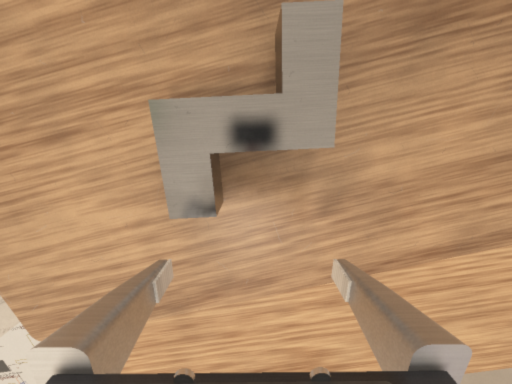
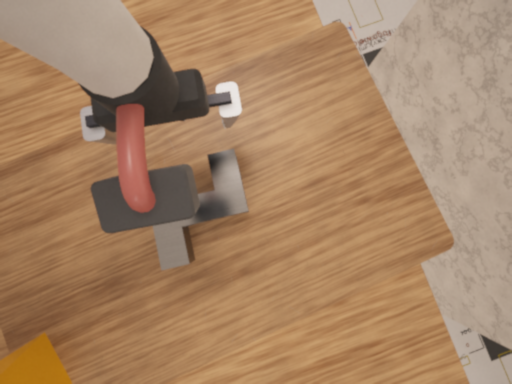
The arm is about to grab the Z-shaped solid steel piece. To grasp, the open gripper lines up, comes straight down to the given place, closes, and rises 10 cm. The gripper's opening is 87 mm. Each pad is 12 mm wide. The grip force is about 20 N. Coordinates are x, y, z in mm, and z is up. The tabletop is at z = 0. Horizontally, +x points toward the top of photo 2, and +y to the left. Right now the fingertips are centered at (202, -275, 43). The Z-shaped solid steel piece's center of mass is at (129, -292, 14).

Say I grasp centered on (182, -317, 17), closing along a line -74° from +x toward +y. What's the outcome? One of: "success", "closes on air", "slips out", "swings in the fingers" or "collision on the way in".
swings in the fingers
